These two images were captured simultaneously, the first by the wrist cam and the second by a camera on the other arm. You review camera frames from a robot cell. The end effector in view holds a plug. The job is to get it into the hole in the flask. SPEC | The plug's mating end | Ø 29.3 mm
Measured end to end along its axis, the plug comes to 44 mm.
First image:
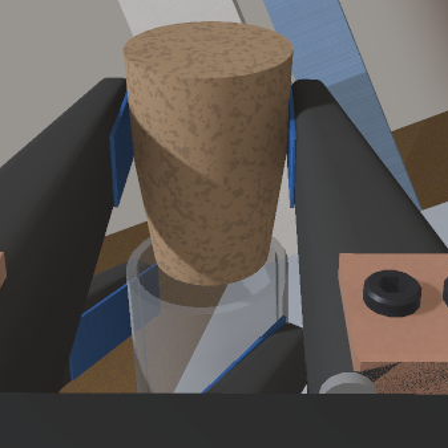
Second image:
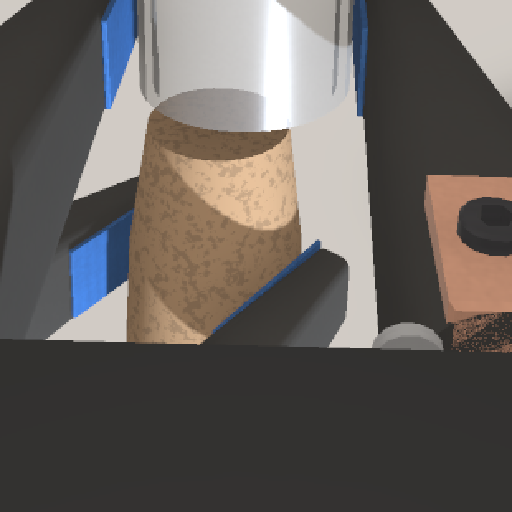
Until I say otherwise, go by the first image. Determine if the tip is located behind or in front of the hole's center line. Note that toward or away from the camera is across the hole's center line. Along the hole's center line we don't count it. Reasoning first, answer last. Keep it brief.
The first image: tip at (212, 251), hole at (207, 263)
The second image: tip at (219, 122), hole at (245, 79)
Let g be the gap along the axis, d the offset away from the first image's camera, and s the offset to the right in the first image
s ≈ 1.1 mm
In the first image it looks 2.2 mm out along the axis: 0.83 g + 0.56 d = 2.2
In the second image it looks 7.0 mm out along the axis: 0.89 g - 0.34 d - 0.31 s = 7.0
Solving: g = 6.2 mm, d = -5.3 mm
Answer: in front

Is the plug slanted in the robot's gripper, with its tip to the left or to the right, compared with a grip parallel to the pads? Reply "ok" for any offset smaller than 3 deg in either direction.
ok

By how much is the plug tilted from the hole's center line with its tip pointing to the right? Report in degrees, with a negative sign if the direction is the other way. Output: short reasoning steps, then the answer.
Tip at (212, 251)
30 mm back along its center line: (209, 118)
If it were straight, that would be at (205, 118)
The difference has a component of 4.1 px to the right
At about 5.26 px/mm, that's 4.1 / 5.26 = 0.8 mm
Its rear end leans asin(0.8 / 30) = 2° that way, so its tip points to the left
Answer: -2
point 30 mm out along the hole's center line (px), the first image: (201, 136)
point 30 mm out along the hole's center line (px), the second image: (243, 232)
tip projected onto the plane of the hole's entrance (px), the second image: (219, 87)
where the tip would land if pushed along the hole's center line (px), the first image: (213, 277)

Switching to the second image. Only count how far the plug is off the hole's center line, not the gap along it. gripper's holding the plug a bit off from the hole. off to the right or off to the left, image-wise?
to the left

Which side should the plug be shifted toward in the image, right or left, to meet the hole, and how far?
Right, 4.3 mm
